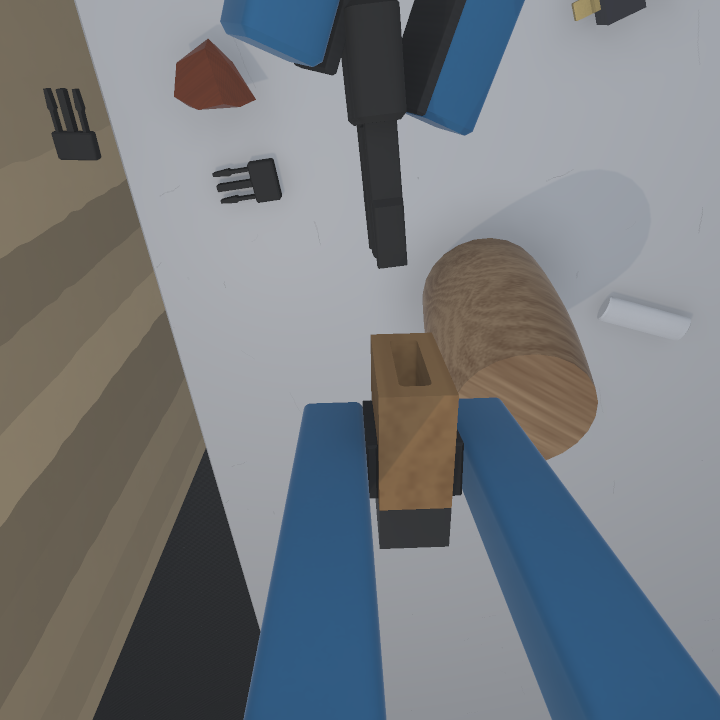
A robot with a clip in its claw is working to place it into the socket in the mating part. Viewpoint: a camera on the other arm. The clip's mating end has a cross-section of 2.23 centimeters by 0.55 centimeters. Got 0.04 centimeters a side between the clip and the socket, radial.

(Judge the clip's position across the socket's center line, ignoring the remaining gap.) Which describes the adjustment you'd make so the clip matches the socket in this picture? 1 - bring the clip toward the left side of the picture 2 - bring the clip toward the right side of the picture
2

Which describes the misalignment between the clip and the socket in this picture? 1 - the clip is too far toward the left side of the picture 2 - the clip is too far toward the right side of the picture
1

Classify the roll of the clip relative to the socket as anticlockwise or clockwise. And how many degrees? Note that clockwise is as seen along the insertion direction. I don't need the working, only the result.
2.4 degrees anticlockwise

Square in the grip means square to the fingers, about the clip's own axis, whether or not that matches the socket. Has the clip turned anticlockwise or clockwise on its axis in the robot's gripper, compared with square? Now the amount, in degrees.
32.3 degrees clockwise

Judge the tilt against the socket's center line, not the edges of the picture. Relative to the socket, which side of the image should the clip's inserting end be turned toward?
Left

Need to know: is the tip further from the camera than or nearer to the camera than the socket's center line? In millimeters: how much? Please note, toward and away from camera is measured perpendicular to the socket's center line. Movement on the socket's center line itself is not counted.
6.4 mm further

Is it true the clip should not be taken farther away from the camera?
Yes
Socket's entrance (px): (408, 360)
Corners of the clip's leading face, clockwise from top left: (368, 247), (393, 243), (407, 265), (378, 269)
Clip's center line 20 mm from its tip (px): (377, 149)
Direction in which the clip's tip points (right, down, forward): [0.11, 0.91, 0.41]
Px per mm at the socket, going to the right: 4.8
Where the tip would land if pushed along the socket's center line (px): (386, 348)
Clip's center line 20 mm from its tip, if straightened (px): (386, 149)
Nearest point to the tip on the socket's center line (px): (410, 262)
